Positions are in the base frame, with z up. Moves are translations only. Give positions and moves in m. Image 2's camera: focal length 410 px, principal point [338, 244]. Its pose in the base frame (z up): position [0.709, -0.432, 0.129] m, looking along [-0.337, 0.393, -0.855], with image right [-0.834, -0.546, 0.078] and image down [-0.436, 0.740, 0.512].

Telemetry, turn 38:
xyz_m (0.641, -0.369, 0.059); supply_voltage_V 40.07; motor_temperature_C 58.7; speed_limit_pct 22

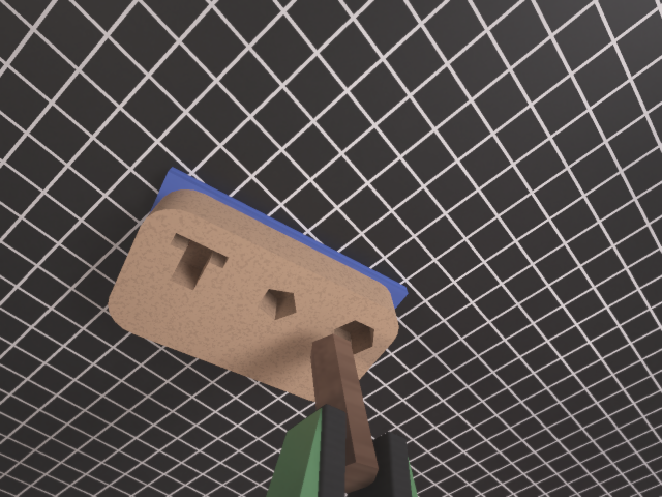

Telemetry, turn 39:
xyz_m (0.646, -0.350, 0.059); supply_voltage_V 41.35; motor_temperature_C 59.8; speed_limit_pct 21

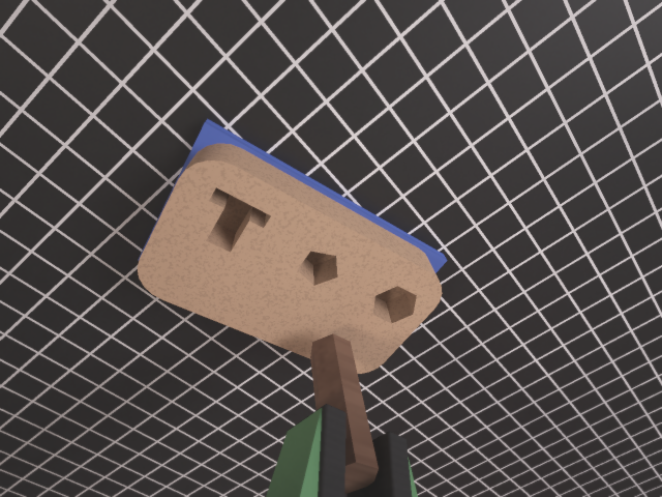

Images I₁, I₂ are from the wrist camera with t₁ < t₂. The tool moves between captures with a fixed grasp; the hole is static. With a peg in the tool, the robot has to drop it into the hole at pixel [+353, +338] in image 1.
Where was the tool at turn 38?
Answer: (0.641, -0.369, 0.059)
